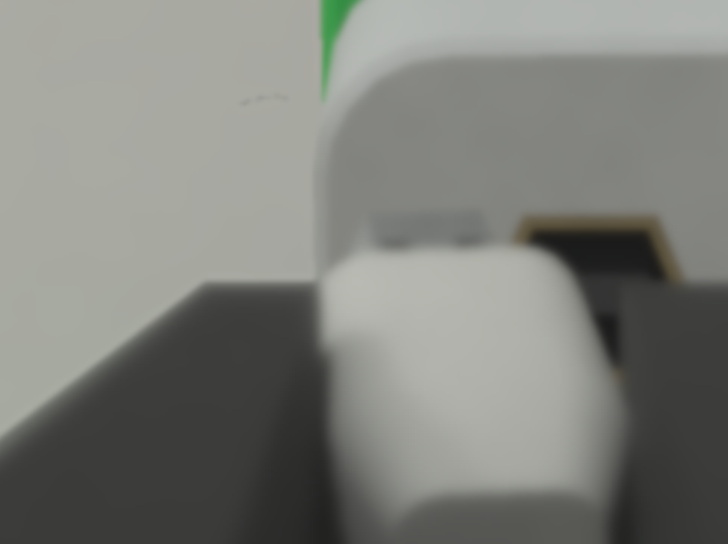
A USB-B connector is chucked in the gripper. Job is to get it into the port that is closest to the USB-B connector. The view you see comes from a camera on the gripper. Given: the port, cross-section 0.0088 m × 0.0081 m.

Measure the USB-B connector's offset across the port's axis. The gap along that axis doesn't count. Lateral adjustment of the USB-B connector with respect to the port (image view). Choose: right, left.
Right
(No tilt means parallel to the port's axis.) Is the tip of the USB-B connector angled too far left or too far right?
Too far left
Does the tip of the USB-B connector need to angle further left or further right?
Further right
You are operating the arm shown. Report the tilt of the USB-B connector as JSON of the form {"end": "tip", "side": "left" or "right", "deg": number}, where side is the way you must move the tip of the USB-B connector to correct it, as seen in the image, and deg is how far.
{"end": "tip", "side": "right", "deg": 6}
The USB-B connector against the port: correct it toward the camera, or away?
away
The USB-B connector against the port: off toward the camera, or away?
toward the camera
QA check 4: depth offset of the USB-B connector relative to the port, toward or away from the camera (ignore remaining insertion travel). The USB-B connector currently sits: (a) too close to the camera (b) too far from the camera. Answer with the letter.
a
